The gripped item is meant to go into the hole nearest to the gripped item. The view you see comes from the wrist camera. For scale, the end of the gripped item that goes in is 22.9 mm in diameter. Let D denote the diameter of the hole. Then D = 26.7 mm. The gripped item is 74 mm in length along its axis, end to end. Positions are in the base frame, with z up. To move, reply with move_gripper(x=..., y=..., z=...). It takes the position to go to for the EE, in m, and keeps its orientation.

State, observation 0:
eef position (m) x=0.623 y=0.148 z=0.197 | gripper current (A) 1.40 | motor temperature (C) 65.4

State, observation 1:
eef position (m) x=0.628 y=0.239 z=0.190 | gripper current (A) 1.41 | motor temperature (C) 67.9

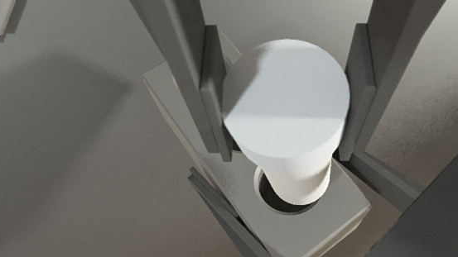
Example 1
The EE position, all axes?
x=0.628 y=0.239 z=0.190
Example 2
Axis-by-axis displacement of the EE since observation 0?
x=0.005 y=0.091 z=-0.007
